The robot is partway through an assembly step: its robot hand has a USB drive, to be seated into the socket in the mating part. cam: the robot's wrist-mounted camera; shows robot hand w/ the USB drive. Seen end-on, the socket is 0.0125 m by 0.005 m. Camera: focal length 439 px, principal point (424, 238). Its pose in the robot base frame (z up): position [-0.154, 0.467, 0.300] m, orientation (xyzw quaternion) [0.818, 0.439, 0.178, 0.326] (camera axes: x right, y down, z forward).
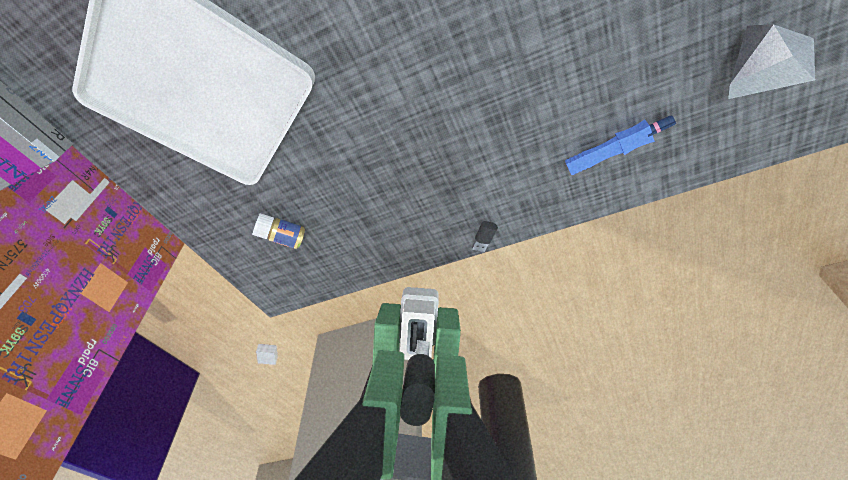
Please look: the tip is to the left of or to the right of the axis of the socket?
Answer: right
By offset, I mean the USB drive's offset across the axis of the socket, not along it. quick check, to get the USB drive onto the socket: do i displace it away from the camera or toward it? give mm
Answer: toward the camera, 4.5 mm
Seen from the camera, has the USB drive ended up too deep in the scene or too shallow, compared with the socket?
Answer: Too deep
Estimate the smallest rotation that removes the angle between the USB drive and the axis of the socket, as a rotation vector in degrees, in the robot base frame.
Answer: [0, 0, 0]
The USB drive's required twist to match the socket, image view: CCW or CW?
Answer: CCW
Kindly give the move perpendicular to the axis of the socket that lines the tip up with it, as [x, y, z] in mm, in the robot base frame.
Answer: [-4.3, 0.9, -2.4]
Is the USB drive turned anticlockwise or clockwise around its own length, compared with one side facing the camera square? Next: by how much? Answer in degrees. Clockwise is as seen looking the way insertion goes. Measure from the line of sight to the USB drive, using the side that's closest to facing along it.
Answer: 7 degrees clockwise
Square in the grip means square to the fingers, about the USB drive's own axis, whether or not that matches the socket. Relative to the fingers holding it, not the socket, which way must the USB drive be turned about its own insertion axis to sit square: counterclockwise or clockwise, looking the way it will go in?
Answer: Counterclockwise
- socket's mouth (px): (416, 337)
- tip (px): (420, 355)
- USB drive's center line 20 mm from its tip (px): (418, 385)
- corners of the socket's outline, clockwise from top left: (411, 321), (424, 322), (422, 352), (409, 351)
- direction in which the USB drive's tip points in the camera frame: [0.03, -0.24, 0.97]
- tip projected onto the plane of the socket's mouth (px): (421, 348)
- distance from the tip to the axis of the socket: 4.9 mm
